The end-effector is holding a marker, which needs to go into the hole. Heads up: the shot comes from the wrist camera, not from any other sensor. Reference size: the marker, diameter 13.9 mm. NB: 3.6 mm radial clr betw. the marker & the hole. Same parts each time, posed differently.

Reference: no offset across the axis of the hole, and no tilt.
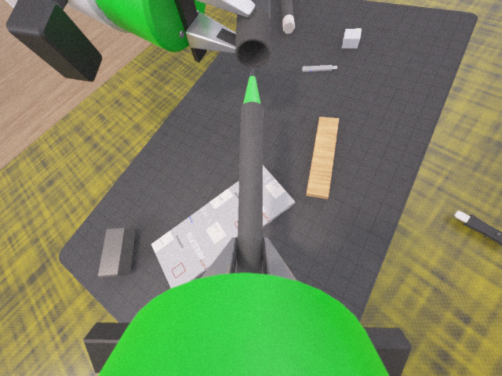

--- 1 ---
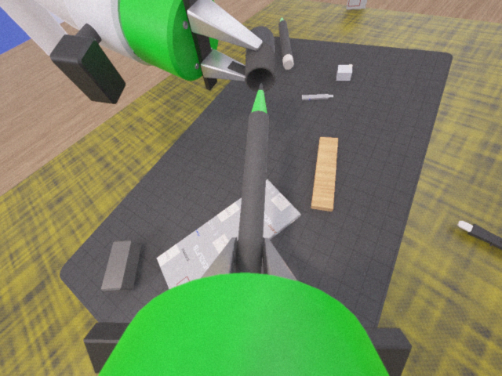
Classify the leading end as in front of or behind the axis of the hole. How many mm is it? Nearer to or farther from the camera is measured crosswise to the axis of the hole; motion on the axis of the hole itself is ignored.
5.3 mm in front
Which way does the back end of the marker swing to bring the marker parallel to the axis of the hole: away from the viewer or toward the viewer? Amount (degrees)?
1 deg toward
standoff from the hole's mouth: 9.5 mm

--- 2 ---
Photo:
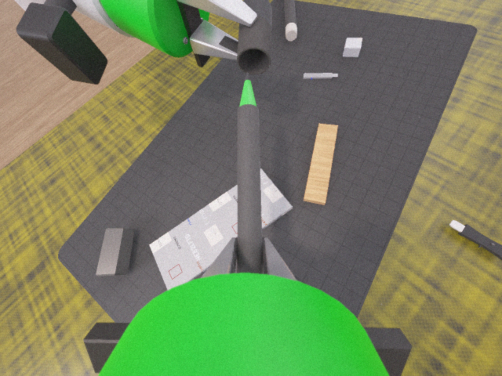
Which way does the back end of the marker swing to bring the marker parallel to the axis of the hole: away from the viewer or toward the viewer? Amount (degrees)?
1 deg away
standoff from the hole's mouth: 9.0 mm

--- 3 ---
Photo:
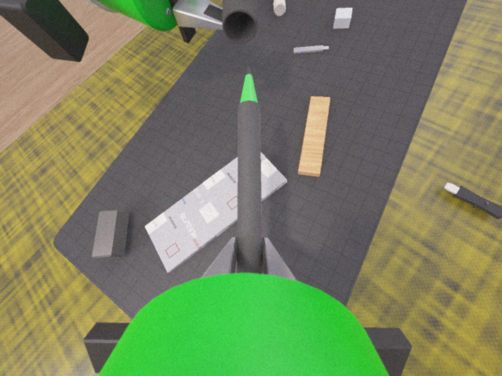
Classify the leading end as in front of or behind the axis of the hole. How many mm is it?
2.3 mm behind
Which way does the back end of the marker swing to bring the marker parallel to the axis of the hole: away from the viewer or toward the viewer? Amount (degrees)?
0 deg
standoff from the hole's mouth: 27.4 mm
